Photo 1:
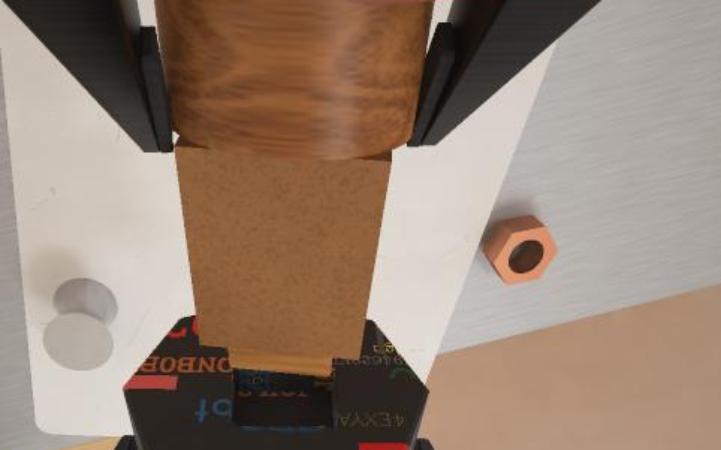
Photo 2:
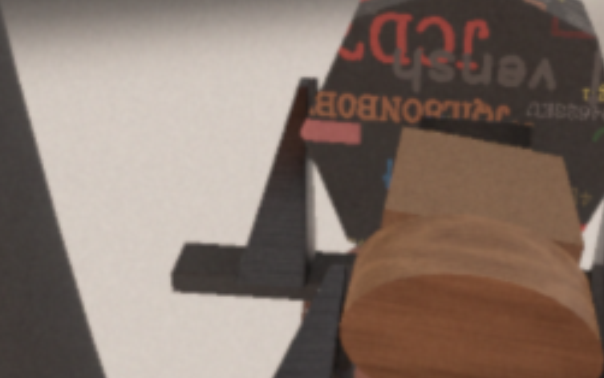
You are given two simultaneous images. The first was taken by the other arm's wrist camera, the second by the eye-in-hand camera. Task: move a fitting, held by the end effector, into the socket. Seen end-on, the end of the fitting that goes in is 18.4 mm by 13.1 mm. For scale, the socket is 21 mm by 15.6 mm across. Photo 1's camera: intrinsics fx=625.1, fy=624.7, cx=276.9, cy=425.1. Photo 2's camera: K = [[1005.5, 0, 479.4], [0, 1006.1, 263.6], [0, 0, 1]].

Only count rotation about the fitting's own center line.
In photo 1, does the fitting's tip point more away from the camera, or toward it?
away

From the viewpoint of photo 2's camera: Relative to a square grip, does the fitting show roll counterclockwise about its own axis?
no

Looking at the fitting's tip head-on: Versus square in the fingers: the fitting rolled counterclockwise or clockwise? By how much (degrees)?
11° counterclockwise

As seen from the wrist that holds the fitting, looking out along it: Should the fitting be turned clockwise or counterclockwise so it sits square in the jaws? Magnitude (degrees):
11° counterclockwise

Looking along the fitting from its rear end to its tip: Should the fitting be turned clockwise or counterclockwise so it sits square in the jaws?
counterclockwise
